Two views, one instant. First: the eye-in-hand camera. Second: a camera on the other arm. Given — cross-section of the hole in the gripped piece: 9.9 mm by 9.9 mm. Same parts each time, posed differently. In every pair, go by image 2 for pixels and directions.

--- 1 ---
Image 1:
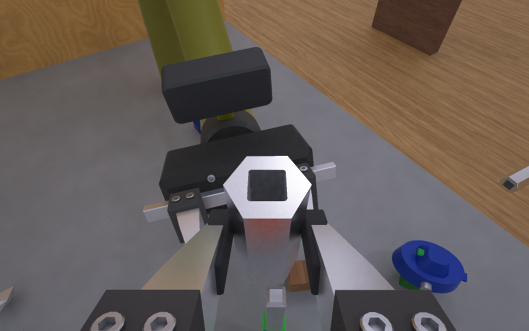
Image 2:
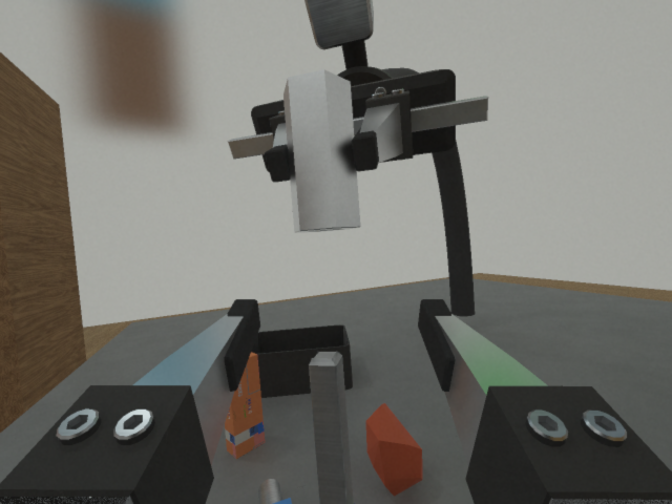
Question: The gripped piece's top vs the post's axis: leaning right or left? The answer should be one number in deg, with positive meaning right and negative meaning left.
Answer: 0
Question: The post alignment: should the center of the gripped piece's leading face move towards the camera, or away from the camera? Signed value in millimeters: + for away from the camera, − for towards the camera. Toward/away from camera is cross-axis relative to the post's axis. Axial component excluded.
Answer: +2
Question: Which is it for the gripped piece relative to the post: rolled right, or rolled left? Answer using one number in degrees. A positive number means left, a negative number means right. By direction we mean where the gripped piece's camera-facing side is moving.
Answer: 0
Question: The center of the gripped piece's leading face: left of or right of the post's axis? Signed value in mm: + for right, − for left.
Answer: +4
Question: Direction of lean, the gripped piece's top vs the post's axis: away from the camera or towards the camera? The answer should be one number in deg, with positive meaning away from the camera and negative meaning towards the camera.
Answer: 0

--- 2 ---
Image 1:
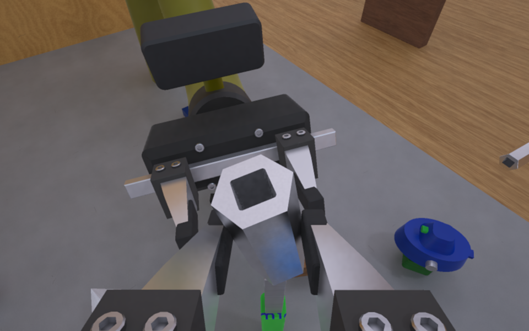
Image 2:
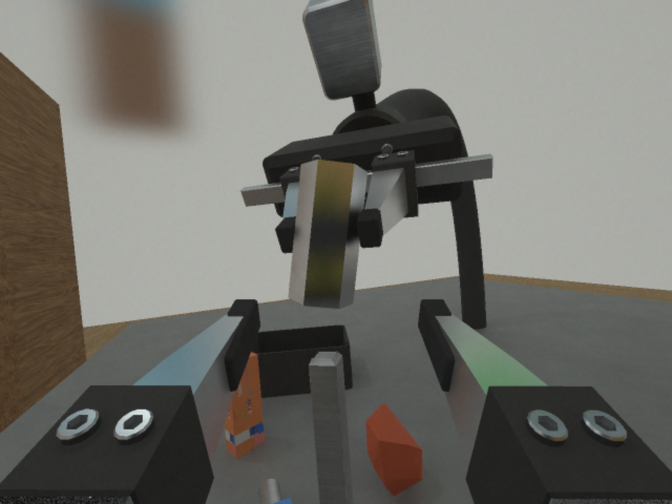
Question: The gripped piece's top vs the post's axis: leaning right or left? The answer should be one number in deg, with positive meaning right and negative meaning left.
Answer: +10
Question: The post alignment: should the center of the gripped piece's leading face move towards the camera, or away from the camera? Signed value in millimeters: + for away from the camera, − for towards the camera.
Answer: -2
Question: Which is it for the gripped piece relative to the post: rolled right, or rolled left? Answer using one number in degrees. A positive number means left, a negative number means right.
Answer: -17
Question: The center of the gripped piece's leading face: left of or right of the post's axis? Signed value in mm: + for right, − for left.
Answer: 0
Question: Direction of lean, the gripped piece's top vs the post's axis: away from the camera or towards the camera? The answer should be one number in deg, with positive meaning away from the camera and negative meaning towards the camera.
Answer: -1
